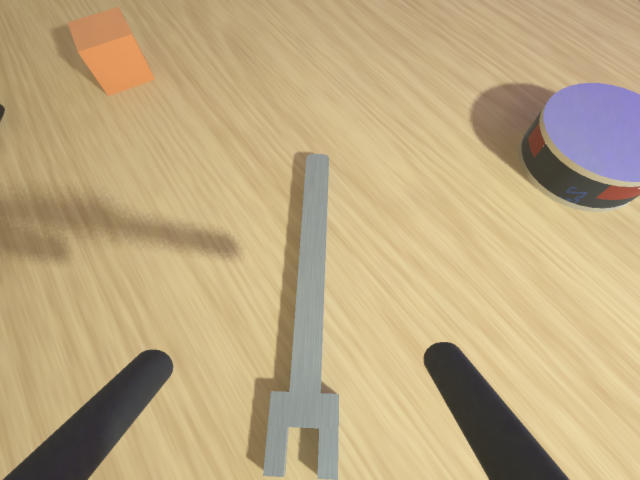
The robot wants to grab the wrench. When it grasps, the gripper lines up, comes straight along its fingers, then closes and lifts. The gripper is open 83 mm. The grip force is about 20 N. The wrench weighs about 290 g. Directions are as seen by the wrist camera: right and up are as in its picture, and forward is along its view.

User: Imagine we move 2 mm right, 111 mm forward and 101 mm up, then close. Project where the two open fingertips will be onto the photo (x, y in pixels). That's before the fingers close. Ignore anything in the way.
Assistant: (247, 147) and (376, 143)

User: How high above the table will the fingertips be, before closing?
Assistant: 37 mm

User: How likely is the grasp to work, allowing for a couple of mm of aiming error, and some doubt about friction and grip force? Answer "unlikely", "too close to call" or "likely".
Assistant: unlikely

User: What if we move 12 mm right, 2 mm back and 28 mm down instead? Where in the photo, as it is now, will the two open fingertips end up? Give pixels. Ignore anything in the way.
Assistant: (206, 454) and (461, 449)

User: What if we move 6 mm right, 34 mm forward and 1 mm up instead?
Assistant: (219, 335) and (412, 330)

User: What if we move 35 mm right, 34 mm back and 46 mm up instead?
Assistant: (263, 220) and (615, 210)

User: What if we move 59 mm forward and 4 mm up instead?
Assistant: (222, 314) and (388, 310)

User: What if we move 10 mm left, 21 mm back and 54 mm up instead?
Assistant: (104, 195) and (408, 185)

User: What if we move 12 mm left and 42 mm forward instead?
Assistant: (184, 332) and (368, 327)

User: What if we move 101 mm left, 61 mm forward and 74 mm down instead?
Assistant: (23, 467) and (186, 464)

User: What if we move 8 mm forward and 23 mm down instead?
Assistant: (182, 422) and (416, 417)
